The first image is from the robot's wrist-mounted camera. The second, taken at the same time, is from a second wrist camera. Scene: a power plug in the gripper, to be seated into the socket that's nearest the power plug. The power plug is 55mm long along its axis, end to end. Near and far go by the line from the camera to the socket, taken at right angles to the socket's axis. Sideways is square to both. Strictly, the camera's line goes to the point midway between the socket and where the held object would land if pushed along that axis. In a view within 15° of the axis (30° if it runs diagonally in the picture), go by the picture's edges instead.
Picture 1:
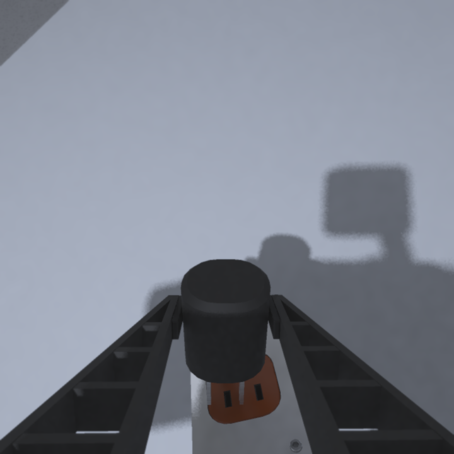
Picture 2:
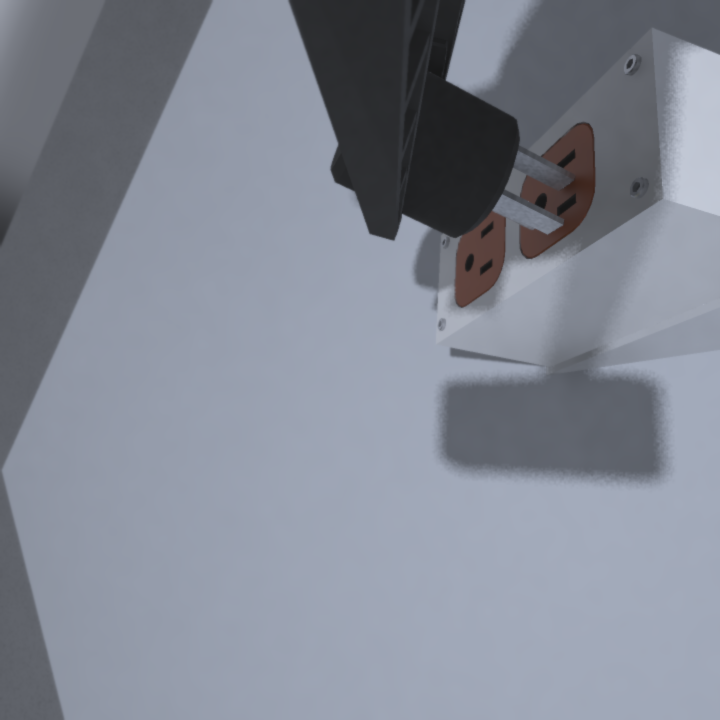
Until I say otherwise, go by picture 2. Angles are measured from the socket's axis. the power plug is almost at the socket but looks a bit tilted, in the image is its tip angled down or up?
its tip is angled down.
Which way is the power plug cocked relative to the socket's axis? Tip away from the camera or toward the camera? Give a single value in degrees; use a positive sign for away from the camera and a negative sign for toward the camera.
-7
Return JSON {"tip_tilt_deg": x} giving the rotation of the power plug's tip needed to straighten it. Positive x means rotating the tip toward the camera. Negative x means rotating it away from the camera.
{"tip_tilt_deg": -7}
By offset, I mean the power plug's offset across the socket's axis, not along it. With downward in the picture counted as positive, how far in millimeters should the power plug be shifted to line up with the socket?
-5 mm
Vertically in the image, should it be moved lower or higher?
Higher
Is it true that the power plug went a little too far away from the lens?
No
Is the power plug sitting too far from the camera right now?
No
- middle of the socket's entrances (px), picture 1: (241, 384)
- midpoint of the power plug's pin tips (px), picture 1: (225, 387)
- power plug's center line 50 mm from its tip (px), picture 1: (225, 291)
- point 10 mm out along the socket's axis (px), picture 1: (237, 368)
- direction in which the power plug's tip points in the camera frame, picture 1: [-0.01, 0.86, 0.50]
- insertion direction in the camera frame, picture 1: [0.20, 0.84, 0.51]
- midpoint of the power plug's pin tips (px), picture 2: (550, 213)
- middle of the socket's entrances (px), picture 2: (553, 193)
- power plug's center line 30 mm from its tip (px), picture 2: (447, 161)
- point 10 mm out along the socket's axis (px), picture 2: (520, 183)
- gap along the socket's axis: 2 mm
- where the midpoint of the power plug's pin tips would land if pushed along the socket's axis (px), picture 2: (555, 215)
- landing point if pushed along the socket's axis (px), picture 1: (225, 389)
